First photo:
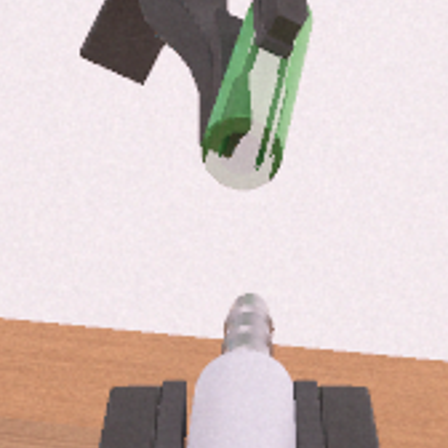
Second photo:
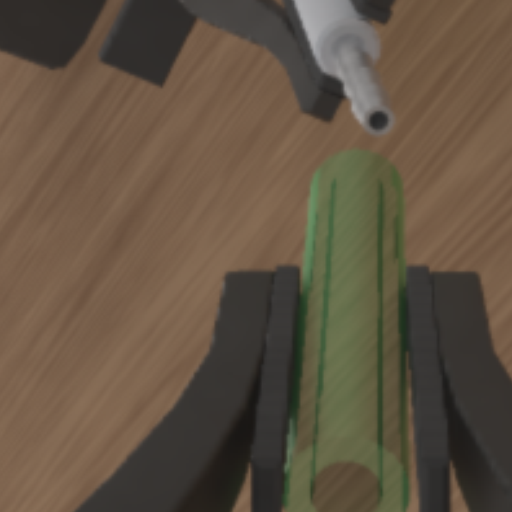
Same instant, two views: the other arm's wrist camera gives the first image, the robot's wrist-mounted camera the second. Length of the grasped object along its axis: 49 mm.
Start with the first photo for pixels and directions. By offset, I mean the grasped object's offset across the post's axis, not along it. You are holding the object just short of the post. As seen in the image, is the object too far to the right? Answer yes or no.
No

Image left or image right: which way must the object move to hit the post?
Image right

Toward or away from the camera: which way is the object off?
Toward the camera

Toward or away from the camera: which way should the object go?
Away from the camera

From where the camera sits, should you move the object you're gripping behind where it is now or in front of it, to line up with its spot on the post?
Behind

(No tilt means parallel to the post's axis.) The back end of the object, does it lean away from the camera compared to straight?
No

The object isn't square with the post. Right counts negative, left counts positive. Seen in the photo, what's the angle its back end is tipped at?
-4°

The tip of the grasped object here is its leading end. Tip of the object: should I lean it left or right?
Right.

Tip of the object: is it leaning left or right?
Left.
